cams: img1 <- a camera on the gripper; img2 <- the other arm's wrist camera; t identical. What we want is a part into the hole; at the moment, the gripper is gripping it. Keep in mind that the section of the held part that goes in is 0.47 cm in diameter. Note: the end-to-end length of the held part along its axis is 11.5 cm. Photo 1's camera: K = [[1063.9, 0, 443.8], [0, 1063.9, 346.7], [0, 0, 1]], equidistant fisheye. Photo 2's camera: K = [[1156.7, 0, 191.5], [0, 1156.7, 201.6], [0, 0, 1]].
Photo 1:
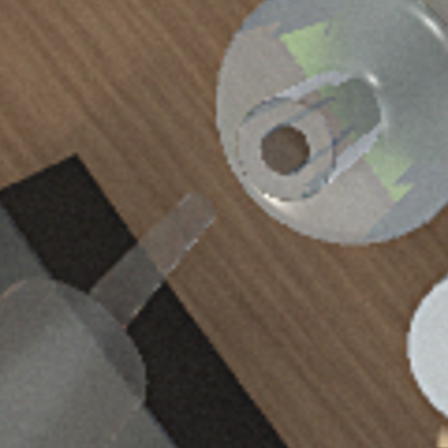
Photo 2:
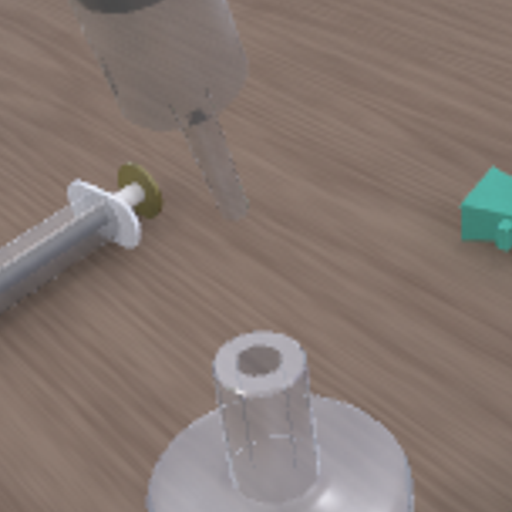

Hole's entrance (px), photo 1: [284, 150]

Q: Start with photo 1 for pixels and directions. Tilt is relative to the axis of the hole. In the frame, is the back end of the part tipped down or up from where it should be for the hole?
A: down
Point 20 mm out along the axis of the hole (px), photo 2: [241, 245]
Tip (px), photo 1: [199, 208]
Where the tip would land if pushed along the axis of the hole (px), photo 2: [258, 361]

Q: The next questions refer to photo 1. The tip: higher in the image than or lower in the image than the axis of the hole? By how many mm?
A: 0 mm
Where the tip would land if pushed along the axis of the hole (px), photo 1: [284, 152]
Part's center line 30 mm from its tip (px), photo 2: [164, 39]
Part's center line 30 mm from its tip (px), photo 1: [31, 396]
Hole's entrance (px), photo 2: [258, 360]
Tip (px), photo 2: [234, 209]
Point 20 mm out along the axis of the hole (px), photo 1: [222, 191]
